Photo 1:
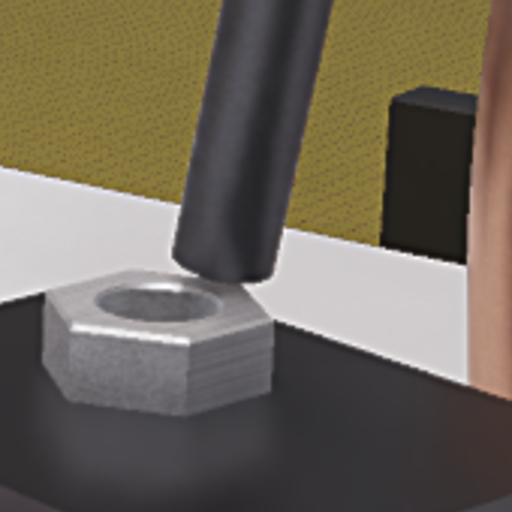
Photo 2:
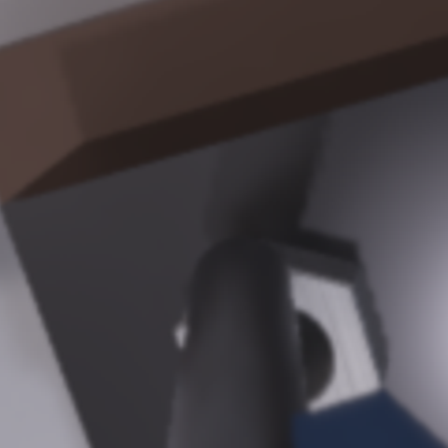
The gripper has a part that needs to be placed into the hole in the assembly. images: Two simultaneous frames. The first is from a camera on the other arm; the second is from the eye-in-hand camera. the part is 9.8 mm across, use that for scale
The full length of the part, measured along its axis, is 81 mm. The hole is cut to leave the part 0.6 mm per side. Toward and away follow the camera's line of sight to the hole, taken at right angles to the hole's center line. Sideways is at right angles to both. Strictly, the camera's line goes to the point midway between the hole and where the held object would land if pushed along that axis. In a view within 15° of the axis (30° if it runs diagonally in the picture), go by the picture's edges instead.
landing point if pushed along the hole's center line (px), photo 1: x=221, y=283
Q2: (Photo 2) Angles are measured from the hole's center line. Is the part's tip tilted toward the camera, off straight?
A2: No.
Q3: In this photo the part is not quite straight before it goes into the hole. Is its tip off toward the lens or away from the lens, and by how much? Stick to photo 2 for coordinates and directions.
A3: Away from the lens, 8°
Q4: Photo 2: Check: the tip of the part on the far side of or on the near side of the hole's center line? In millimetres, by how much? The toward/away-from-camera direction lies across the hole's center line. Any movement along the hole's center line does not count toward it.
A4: 6.1 mm to the near side
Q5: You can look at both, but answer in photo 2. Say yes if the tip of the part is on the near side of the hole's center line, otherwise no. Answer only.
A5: yes
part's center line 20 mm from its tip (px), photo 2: x=241, y=343
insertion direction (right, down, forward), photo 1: [-0.02, 0.94, 0.35]
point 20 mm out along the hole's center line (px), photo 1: x=168, y=89
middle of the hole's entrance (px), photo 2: x=277, y=359
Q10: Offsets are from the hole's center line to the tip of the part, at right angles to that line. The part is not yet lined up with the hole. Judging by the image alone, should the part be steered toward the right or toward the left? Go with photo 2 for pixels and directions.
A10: Toward the right
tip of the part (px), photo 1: x=222, y=261
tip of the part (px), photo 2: x=241, y=286
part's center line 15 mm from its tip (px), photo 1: x=253, y=113
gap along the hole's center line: 2.1 mm
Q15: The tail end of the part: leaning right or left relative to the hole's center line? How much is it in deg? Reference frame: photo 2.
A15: 7° right
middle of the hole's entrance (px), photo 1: x=158, y=302
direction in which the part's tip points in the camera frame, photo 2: [-0.01, -0.27, 0.96]
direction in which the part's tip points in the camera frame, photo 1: [-0.14, 0.87, 0.47]
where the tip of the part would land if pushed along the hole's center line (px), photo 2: x=245, y=279
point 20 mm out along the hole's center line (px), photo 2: x=243, y=439
